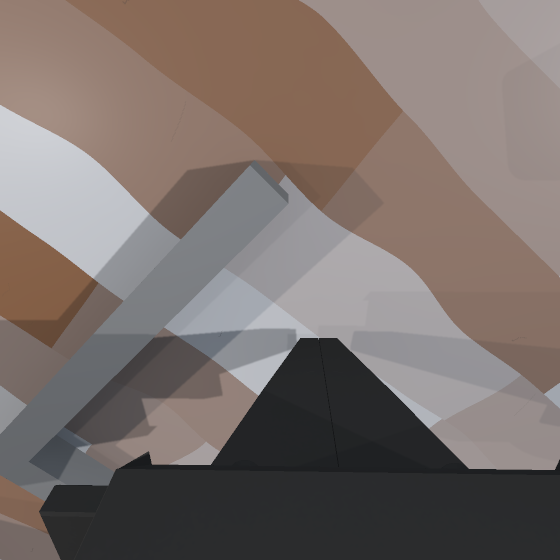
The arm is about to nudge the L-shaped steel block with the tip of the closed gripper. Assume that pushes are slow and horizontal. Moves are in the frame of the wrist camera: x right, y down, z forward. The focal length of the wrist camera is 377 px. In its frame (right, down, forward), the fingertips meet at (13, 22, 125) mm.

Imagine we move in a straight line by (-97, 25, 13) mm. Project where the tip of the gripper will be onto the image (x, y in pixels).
(49, 409)

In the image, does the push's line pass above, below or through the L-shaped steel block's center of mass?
Through it

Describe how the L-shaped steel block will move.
It slides along with almost no turn.
